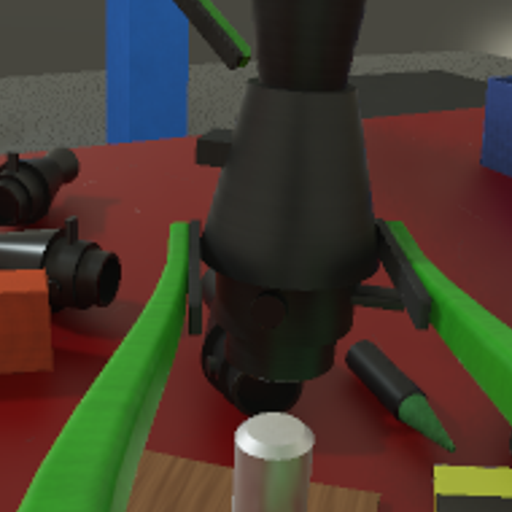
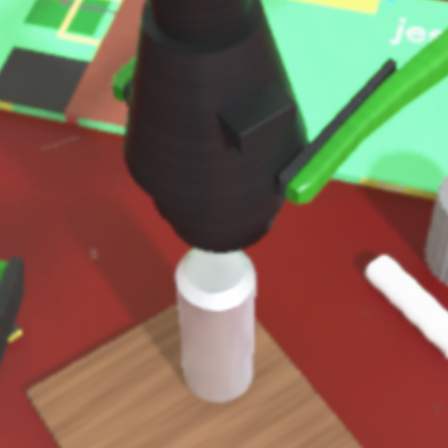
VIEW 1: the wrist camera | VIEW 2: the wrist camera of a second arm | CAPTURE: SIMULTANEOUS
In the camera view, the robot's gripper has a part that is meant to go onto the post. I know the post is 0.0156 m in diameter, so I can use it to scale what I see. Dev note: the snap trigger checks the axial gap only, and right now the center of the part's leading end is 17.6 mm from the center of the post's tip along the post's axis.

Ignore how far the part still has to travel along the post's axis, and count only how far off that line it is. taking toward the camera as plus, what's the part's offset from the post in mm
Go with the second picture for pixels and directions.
-1.3 mm

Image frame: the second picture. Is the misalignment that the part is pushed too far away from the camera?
Yes

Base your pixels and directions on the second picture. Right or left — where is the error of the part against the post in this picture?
Right

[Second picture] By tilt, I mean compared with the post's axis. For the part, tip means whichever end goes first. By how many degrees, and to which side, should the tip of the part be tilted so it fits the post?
3° to the left

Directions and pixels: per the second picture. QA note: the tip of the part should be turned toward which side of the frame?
Left

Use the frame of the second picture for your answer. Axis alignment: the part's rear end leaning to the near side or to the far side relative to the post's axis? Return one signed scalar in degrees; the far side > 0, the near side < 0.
-1
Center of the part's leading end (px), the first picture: [279, 356]
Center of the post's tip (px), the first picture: [275, 428]
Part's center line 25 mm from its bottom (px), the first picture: [291, 228]
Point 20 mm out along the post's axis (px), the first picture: [281, 340]
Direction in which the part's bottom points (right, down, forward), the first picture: [-0.05, 0.97, 0.22]
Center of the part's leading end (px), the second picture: [222, 209]
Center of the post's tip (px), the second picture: [215, 269]
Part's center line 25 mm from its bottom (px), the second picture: [213, 120]
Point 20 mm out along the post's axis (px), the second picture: [213, 208]
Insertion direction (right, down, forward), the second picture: [0.05, 0.65, 0.76]
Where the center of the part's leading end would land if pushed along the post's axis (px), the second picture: [223, 264]
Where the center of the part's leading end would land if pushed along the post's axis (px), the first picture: [274, 434]
